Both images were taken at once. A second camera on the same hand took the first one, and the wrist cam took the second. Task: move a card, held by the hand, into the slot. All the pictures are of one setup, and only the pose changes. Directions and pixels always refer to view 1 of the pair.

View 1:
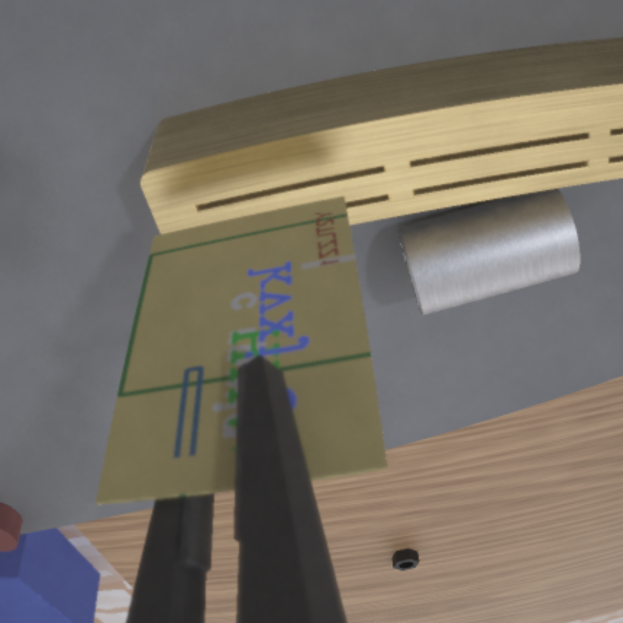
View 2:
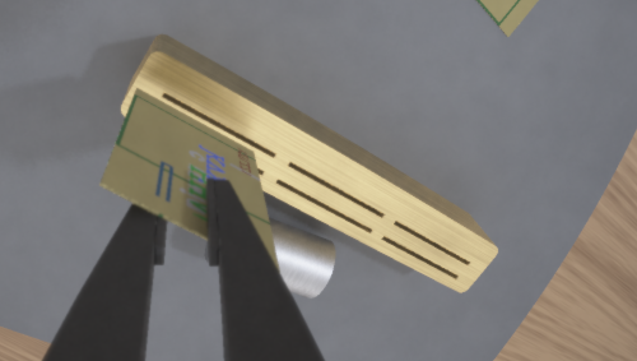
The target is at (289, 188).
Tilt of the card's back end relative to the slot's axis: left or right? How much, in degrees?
Left, 1°
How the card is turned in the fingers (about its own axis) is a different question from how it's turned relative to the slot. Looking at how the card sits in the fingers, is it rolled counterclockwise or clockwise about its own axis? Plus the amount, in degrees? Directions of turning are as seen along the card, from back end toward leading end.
Clockwise, 29°
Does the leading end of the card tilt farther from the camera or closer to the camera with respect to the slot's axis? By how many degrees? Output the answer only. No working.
0°
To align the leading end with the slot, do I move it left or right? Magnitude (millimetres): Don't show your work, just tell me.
Right, 11.9 mm
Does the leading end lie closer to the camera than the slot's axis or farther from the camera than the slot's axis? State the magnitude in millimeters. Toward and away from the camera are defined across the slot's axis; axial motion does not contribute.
Farther, 2.3 mm

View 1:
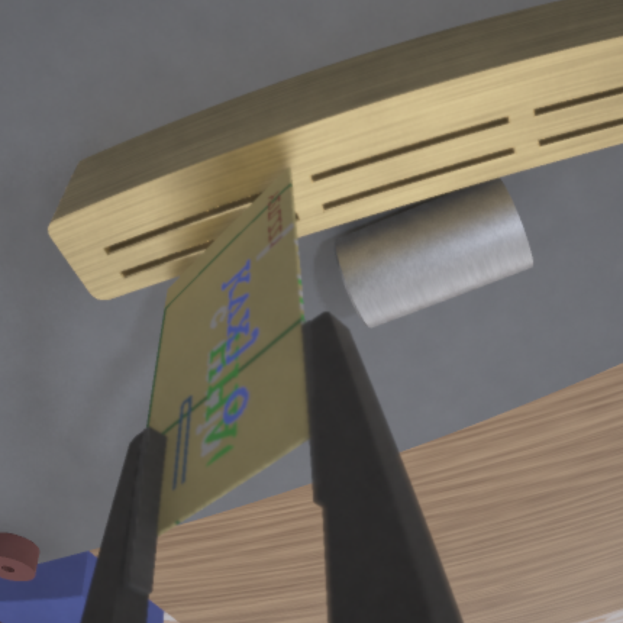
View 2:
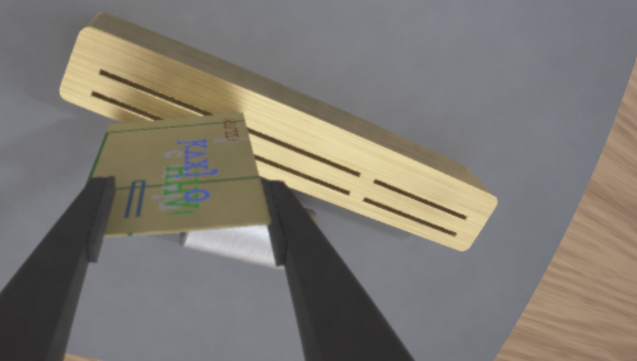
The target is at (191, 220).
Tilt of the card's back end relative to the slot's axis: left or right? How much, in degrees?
0°
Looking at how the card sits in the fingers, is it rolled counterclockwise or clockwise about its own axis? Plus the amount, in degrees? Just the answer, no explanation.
Counterclockwise, 6°
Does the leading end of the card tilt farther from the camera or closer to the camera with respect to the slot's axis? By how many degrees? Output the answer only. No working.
0°
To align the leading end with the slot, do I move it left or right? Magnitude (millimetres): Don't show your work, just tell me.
Left, 9.5 mm
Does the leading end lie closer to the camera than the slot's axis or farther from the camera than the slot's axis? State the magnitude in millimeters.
Farther, 1.9 mm

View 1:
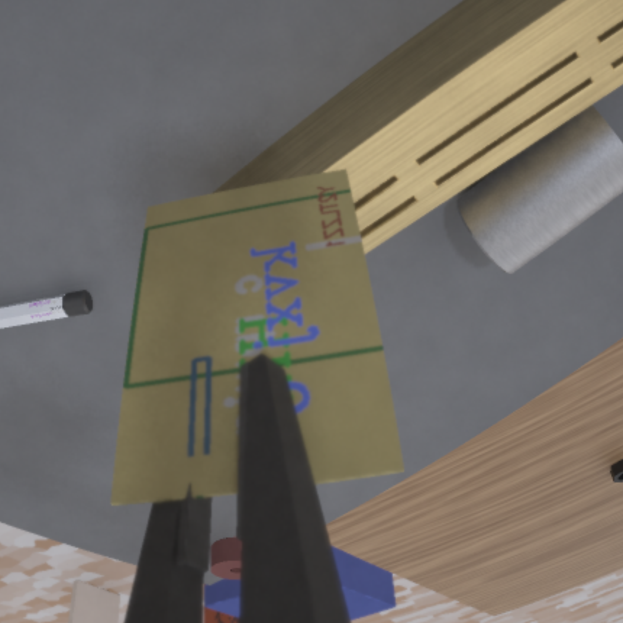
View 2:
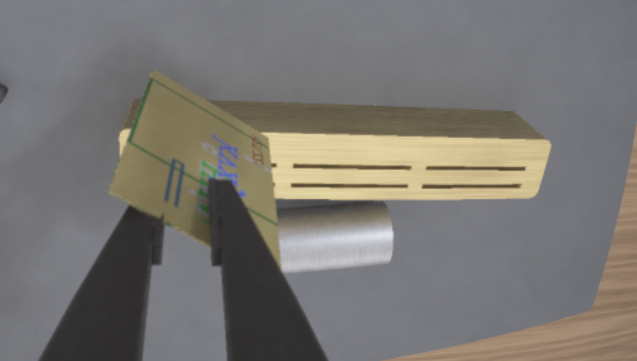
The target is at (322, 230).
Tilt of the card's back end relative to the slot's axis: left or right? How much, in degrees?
0°
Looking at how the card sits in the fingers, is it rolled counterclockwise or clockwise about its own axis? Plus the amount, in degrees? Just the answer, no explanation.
Clockwise, 31°
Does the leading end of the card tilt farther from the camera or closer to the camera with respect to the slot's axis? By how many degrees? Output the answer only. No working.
Closer, 4°
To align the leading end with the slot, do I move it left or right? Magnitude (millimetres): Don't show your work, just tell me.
Right, 20.6 mm
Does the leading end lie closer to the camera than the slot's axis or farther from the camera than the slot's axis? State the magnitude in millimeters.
Closer, 24.0 mm

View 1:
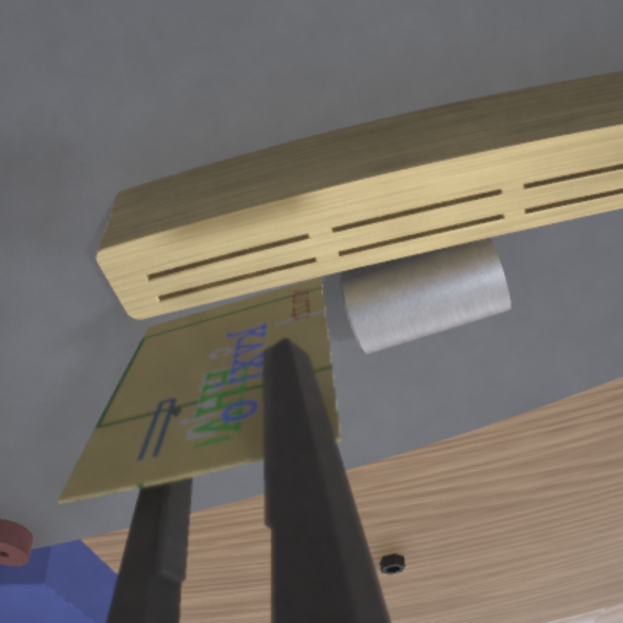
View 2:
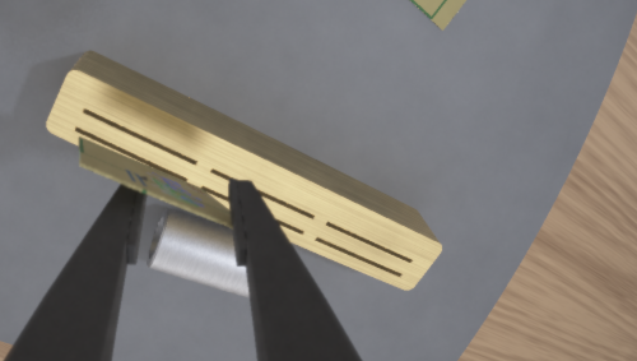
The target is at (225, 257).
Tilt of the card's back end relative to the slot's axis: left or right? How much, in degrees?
Left, 5°
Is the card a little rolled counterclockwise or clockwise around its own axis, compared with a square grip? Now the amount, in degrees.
Clockwise, 23°
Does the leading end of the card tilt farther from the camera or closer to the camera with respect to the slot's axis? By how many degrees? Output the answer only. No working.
Farther, 20°
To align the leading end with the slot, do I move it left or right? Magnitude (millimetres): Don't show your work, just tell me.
Left, 2.9 mm
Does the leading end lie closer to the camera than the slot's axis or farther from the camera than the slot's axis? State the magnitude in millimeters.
Farther, 0.3 mm
